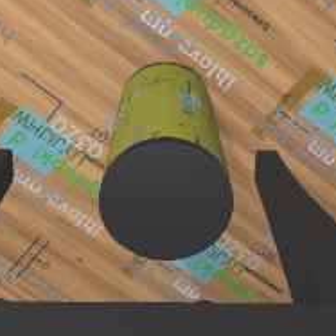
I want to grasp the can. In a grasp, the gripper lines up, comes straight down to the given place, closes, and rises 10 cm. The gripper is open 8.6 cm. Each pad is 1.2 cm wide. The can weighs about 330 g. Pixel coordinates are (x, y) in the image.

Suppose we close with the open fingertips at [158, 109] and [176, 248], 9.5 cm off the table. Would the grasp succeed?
Yes
